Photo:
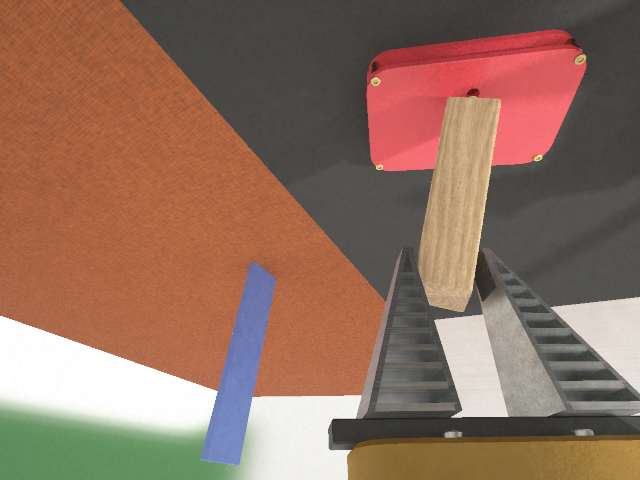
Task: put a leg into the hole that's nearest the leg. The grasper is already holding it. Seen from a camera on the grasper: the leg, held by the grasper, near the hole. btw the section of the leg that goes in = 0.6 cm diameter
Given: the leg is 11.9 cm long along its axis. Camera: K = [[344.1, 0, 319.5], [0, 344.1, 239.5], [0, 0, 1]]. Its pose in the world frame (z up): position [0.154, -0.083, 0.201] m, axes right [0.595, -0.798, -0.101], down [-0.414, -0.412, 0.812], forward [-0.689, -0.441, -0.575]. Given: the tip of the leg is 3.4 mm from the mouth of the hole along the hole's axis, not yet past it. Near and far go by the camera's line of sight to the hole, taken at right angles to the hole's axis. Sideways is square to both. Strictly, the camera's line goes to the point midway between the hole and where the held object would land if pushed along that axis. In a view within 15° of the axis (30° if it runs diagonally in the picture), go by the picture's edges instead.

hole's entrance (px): (472, 94)
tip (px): (472, 100)
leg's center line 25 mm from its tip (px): (467, 131)
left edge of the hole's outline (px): (466, 96)
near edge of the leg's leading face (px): (471, 95)
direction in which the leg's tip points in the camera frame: [0.32, -0.82, 0.48]
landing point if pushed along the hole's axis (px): (471, 96)
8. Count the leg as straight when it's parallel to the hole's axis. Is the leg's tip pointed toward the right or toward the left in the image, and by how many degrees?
Toward the right, 13°
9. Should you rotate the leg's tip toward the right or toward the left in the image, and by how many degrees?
Toward the left, 13°
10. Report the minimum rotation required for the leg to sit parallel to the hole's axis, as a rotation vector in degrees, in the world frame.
[8, 11, 0]
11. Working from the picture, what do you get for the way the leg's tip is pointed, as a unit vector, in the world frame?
[0.20, -0.13, -0.97]
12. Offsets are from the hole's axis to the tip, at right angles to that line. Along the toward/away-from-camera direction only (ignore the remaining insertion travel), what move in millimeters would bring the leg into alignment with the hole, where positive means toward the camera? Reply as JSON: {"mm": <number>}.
{"mm": 1.3}
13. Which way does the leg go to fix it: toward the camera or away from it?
Toward the camera, 1.3 mm.
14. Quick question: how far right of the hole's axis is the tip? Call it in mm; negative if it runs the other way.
-0.9
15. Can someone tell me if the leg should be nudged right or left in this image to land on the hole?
It should be nudged right.
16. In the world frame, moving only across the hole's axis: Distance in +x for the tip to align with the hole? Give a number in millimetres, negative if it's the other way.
1.3
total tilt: 14°
